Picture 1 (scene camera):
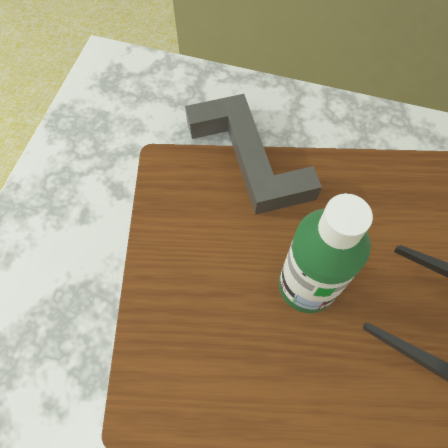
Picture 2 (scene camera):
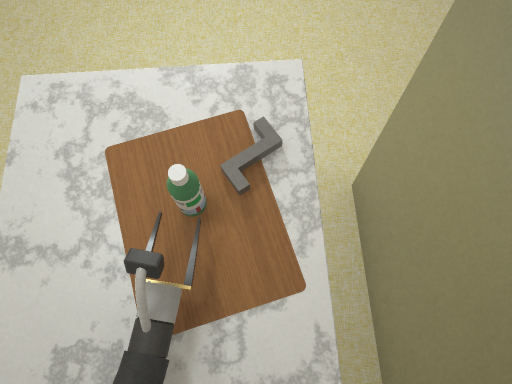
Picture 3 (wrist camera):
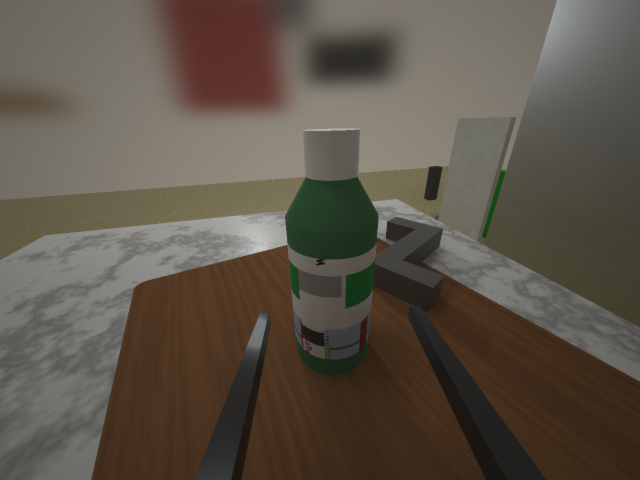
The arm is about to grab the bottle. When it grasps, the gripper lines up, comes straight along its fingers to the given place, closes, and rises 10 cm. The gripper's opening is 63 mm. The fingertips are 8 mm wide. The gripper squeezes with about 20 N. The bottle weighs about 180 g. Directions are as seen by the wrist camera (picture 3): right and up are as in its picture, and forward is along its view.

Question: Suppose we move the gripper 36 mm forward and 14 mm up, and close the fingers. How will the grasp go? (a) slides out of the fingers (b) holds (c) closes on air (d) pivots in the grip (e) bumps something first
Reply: b
